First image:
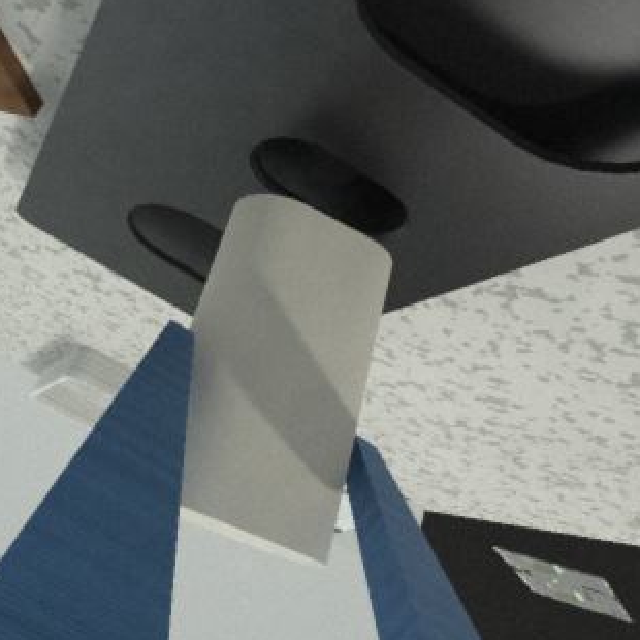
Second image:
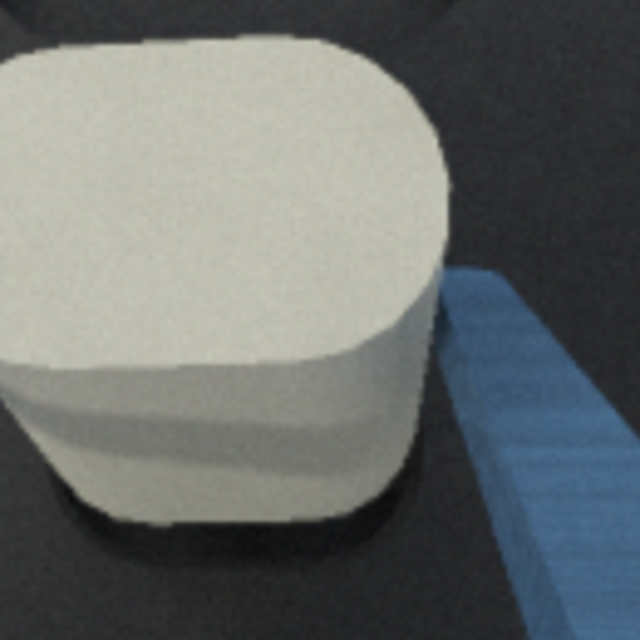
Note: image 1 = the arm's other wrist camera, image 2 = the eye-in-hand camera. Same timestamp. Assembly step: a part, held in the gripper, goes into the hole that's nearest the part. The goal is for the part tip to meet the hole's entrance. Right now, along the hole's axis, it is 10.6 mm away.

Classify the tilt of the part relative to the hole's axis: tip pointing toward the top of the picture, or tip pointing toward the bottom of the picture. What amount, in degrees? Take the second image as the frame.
0°
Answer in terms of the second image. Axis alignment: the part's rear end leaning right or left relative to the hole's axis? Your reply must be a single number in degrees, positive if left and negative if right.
4
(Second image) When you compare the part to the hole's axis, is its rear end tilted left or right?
left
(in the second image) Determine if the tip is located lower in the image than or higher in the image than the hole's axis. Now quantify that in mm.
higher, 1.1 mm
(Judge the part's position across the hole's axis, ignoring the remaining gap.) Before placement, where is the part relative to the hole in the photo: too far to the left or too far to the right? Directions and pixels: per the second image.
It's too far to the left.
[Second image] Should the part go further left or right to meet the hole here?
right
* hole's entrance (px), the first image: (328, 192)
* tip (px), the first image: (312, 238)
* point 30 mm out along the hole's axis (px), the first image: (278, 323)
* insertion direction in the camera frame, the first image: [0.37, -0.78, 0.51]
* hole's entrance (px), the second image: (232, 436)
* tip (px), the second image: (226, 398)
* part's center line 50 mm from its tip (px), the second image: (176, 213)
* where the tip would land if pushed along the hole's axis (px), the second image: (224, 424)
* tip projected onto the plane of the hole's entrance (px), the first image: (328, 196)
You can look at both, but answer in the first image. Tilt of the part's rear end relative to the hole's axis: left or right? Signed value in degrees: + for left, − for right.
-4
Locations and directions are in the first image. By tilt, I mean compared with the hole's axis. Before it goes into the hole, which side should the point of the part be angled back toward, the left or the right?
It should be angled back toward the right.
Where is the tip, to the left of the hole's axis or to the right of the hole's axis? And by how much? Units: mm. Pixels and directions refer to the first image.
right, 0.3 mm
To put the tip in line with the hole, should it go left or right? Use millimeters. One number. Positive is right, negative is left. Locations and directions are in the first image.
-0.3
